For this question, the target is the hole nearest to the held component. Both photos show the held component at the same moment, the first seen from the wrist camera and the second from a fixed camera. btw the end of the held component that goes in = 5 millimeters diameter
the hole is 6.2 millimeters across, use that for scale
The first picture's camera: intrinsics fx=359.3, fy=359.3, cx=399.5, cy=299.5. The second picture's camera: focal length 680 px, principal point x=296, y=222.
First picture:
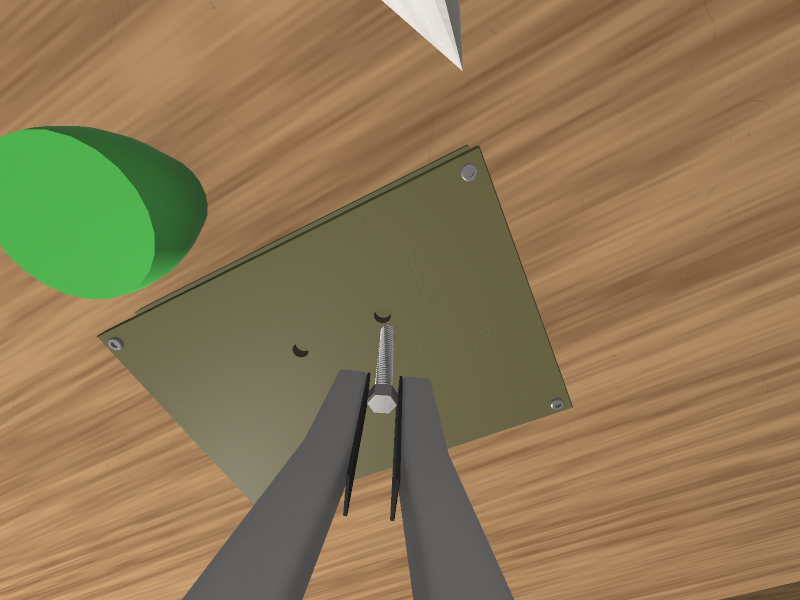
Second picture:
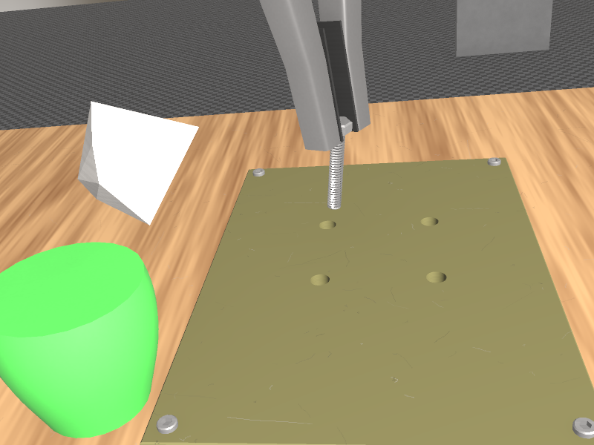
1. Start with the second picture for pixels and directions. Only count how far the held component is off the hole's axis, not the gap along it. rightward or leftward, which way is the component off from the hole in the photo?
rightward

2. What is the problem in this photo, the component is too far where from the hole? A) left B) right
B

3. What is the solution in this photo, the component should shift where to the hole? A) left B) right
A

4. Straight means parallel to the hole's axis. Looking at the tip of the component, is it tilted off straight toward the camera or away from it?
Away

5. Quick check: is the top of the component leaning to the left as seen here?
No.

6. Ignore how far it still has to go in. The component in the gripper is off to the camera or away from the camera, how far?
Away from the camera, 0.9 mm.
